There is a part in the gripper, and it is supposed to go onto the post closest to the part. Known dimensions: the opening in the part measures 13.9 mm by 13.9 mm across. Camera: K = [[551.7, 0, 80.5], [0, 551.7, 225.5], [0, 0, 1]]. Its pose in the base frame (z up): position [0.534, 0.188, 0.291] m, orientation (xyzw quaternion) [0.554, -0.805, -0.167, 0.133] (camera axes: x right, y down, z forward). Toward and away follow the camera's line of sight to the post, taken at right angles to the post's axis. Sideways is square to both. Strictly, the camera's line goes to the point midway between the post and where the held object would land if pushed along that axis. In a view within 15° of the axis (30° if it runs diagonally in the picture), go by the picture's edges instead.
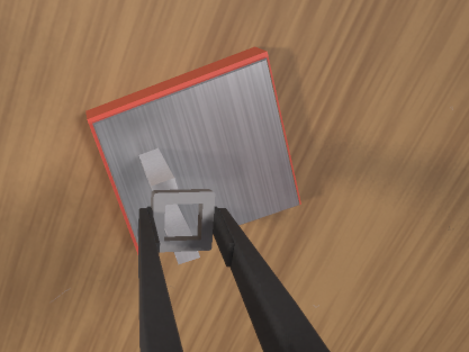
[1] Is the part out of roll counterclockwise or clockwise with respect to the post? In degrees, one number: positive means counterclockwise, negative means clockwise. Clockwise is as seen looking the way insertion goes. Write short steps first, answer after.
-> Across its leading end, its midline runs from (150, 219) to (209, 217)
Matched to the post, that would run from (151, 229) to (208, 207)
So it's rolled about 21° clockwise
Answer: -21
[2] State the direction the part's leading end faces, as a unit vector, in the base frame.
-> [-0.11, 0.10, -0.99]
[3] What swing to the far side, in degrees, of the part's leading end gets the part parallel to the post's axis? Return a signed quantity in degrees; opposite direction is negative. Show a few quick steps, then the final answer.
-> Leading end at (179, 218)
10 mm back along its center line: (186, 226)
If it were straight, that would be at (185, 229)
The difference has a component of 2.5 px to the near side
At about 2.48 px/mm, that's 2.5 / 2.48 = 1.0 mm
Its back end leans asin(1.0 / 10) = 6° that way, so its leading end points to the far side
Answer: -6
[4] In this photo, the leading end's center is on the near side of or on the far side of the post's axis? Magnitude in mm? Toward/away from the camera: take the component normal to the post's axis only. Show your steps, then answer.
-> Leading end at (179, 218), post at (166, 192)
Gap along the axis ≈ 35.1 mm
Pushed straight on, it lands at (164, 185)
Its miss has a component of 6.8 px to the near side
Scale that way ≈ 2.12 px/mm
Offset = 6.8 / 2.12 = 3.2 mm
Answer: 3.2 mm to the near side
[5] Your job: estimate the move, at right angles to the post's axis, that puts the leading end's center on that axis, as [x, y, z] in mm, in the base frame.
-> [-3.2, 0.0, 0.0]
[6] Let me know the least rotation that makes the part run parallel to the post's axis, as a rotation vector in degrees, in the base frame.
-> [-6, -7, 0]
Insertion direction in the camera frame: [-0.03, -0.42, 0.91]
